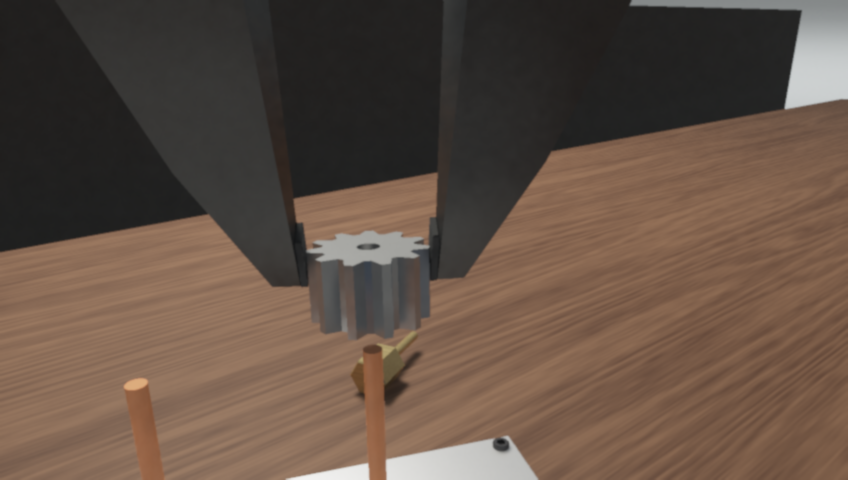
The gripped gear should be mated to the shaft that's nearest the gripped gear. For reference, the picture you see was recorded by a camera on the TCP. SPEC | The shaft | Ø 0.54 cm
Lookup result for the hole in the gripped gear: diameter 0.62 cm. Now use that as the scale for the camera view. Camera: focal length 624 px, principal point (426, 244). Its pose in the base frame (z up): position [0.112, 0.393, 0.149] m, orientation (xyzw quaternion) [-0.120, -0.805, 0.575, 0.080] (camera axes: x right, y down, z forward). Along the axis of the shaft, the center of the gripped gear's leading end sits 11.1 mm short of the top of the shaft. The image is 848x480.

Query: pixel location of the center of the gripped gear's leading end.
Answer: (371, 315)
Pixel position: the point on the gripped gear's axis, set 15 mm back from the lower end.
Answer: (369, 261)
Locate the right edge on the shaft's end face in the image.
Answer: (382, 348)
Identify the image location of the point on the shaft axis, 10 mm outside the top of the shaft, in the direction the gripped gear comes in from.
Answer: (371, 316)
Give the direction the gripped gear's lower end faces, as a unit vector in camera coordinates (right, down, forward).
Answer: [0.02, 0.96, 0.28]
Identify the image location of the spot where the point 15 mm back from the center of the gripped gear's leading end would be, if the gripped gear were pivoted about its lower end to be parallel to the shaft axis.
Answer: (369, 262)
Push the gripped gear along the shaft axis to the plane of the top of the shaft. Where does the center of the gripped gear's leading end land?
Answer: (372, 351)
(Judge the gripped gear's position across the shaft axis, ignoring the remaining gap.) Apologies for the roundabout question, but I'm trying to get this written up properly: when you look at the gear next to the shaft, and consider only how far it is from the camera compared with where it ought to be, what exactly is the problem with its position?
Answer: It's too close to the camera
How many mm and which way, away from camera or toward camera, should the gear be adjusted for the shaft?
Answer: 1.5 mm away from the camera.
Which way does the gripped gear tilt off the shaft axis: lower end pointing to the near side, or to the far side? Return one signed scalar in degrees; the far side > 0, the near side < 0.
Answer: -3
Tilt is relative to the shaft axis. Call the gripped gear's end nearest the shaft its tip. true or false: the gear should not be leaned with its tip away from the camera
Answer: false
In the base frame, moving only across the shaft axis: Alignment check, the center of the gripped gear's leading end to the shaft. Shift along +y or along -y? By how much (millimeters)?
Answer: -y, 1.4 mm
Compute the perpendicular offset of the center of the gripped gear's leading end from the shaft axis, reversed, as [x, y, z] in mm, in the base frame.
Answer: [-0.2, -1.4, 0.0]
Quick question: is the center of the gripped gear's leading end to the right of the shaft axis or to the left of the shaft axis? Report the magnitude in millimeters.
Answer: right, 0.1 mm
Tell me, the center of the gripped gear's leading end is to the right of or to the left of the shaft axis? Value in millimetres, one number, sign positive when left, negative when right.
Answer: -0.1
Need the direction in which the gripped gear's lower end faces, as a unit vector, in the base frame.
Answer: [0.01, 0.05, -1.00]
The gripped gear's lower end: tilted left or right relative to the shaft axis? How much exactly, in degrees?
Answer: 0 degrees
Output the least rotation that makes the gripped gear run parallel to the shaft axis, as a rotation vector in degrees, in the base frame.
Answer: [-3, 0, 0]
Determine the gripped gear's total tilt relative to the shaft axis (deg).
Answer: 3 degrees
